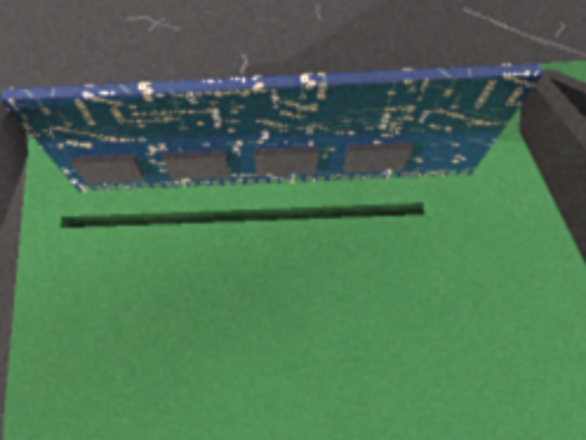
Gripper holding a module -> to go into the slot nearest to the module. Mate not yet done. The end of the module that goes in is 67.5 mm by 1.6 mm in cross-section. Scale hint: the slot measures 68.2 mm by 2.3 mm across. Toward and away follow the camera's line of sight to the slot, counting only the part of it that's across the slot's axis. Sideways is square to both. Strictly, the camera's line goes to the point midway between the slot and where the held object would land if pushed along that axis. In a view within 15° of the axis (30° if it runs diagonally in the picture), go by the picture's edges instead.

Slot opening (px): x=236, y=215
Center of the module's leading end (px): x=272, y=178
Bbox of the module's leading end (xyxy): [86, 166, 463, 191]
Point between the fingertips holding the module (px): x=269, y=113
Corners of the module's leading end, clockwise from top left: x=86, y=182, x=462, y=166, x=463, y=175, x=86, y=191
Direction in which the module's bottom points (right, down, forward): [0.07, 0.37, 0.93]
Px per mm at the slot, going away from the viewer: 5.2
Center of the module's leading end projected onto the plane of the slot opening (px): x=283, y=200
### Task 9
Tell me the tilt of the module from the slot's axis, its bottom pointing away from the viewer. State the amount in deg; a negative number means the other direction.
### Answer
+6
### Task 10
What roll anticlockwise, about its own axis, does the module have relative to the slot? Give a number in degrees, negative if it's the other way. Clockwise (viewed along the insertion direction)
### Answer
+2
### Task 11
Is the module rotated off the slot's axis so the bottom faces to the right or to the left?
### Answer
Left
